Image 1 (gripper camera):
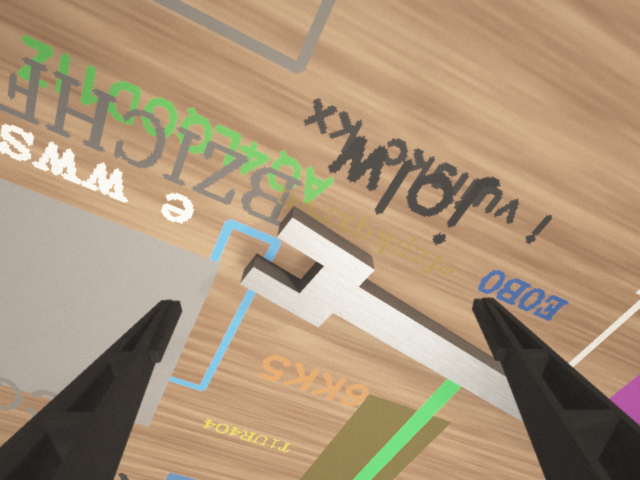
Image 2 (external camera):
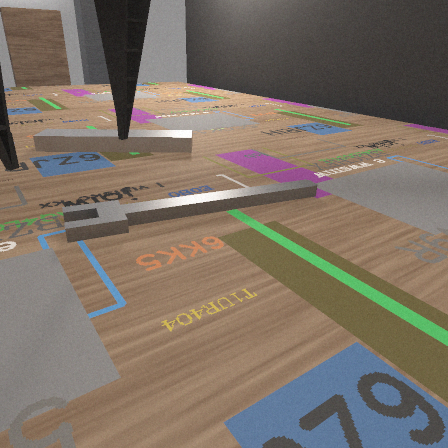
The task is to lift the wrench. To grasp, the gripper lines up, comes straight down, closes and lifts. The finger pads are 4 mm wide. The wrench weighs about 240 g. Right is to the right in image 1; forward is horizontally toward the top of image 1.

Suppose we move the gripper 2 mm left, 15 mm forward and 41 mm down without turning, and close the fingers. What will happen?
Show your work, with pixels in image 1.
Open fingertips: (202, 195) and (438, 192)
Their height above the table: 5 mm
Way in: clear.
Between the pads: nothing. They close 5 mm to the side of it.
Answer: The fingers miss it, and close on air.

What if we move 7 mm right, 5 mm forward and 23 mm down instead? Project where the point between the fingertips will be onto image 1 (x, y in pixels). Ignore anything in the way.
(348, 243)
